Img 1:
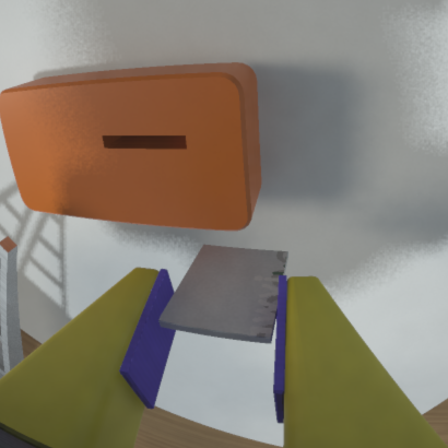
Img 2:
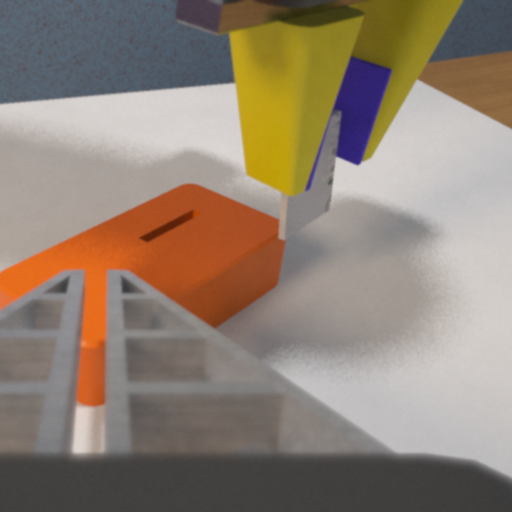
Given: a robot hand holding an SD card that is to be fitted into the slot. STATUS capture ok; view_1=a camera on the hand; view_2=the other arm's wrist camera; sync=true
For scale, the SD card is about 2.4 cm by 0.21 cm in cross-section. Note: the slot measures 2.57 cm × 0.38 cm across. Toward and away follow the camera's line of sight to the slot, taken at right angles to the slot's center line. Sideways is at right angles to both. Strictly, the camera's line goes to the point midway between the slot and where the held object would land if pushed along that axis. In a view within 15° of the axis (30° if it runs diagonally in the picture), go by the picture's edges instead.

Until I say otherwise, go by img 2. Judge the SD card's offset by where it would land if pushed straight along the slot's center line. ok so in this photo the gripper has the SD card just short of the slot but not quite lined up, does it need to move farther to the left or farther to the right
farther to the left
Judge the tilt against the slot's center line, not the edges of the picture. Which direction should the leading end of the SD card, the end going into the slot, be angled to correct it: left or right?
left
